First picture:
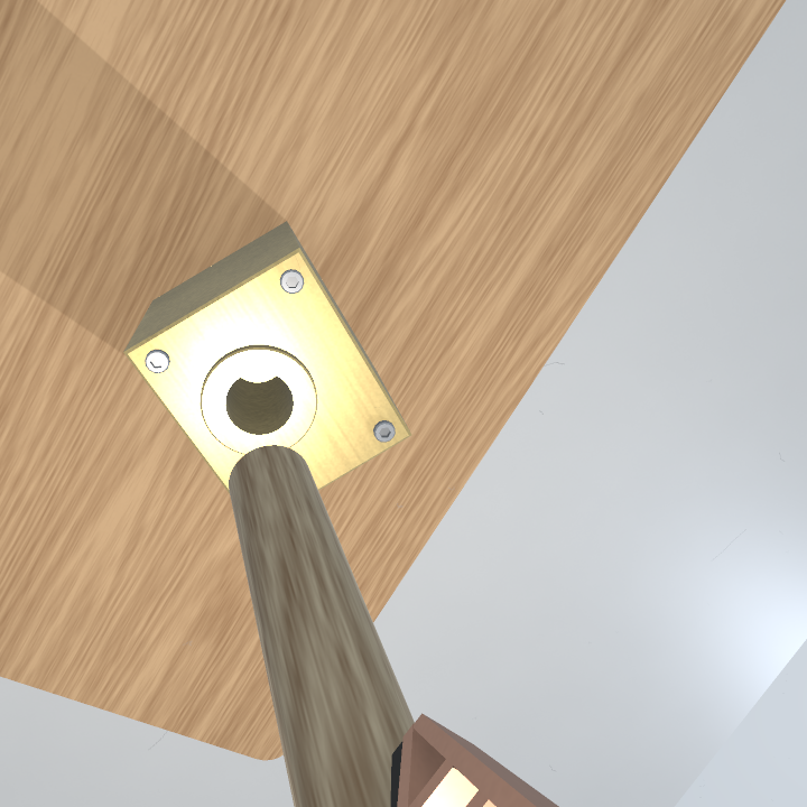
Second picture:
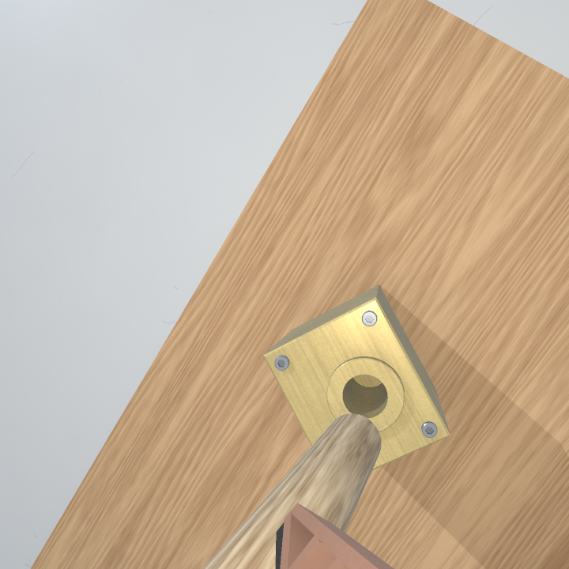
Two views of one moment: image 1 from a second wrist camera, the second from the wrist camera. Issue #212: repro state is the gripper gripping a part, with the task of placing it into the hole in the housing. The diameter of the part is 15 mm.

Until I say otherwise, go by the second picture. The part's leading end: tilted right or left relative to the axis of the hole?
right
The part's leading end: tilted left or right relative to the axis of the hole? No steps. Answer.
right
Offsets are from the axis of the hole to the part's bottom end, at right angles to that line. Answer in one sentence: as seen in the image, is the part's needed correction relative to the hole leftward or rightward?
Its needed correction is rightward.
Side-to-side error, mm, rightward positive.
-1.2 mm
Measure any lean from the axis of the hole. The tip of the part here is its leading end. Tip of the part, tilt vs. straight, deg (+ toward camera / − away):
-3°
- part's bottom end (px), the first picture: (270, 481)
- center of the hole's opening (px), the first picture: (259, 403)
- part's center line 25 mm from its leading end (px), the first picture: (294, 559)
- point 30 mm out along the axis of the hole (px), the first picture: (262, 453)
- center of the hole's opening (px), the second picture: (364, 396)
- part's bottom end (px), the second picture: (353, 441)
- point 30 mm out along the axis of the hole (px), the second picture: (360, 425)
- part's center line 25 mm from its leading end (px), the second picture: (333, 471)
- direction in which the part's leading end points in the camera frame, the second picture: [0.30, 0.00, 0.95]
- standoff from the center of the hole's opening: 4.35 cm
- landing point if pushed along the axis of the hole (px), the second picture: (361, 395)
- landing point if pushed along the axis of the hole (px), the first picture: (264, 403)
